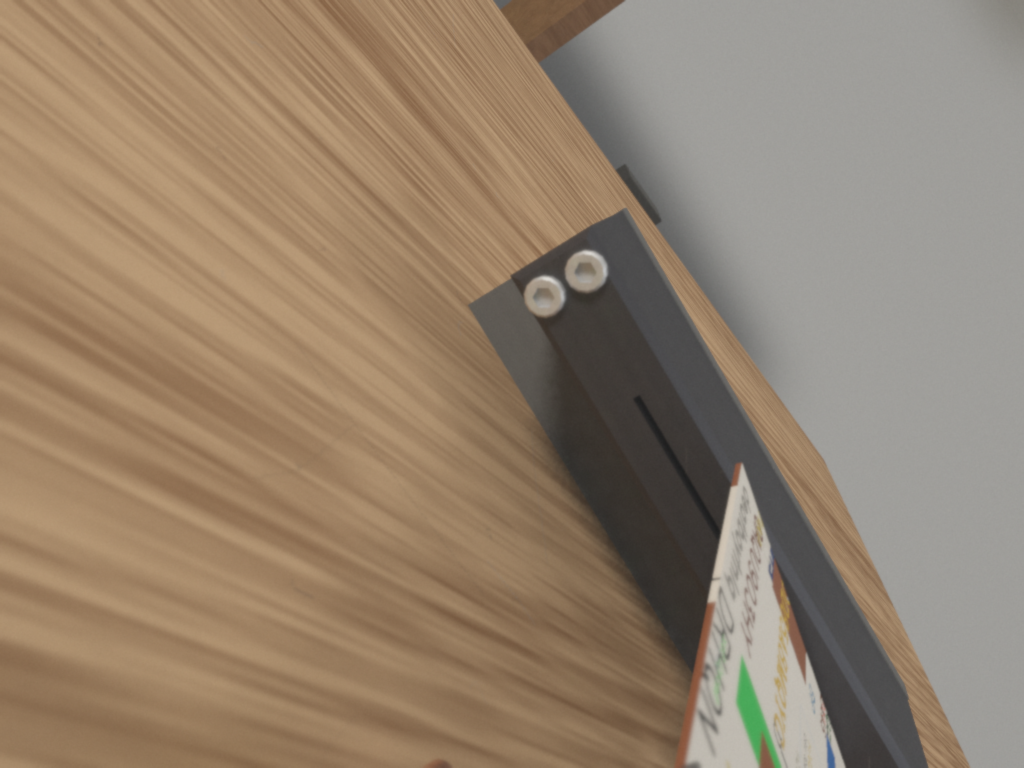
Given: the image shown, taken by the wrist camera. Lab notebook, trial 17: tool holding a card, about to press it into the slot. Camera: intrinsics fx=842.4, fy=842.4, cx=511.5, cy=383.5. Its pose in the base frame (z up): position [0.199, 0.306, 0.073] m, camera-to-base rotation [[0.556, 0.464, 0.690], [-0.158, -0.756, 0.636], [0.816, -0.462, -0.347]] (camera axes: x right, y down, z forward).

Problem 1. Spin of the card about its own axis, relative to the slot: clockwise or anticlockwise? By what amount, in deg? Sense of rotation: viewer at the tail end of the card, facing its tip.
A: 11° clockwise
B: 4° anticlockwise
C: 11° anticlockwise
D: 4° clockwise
A
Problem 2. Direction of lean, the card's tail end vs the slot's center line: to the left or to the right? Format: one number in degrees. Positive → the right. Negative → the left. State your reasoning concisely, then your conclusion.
Tip at [792, 621]
20 mm back along its center line: [790, 703]
If it were straight, that would be at [801, 700]
The difference has a component of 11.1 px to the left
At about 8.0 px/mm, that's 11.1 / 8.0 = 1.4 mm
Its tail end leans asin(1.4 / 20) = 4° that way, so its tip points to the right
Answer: -4
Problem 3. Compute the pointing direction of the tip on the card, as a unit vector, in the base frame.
[0.67, 0.74, 0.08]
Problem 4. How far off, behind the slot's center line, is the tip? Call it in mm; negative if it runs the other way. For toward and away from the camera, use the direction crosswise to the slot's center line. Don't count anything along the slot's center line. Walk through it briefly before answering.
Tip at [792, 621], slot at [724, 545]
Gap along the axis ≈ 1.5 mm
Pushed straight in, it lands at [792, 616]
Its miss has a component of 70.0 px away from the viewer
Scale that way ≈ 5.88 px/mm
Offset = 70.0 / 5.88 = 11.9 mm
Answer: +11.9
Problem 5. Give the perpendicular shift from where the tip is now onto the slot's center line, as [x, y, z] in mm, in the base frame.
[-11.1, 10.0, -3.4]
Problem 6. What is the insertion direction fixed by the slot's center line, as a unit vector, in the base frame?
[0.67, 0.74, 0.00]
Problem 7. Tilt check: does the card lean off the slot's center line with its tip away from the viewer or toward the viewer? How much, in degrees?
2° toward
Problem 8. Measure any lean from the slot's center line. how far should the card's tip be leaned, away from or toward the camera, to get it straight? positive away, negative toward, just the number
+2°
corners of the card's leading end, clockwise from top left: [738, 471], [744, 470], [843, 762], [837, 762]
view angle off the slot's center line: 25°
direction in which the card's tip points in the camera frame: [0.32, -0.29, 0.90]
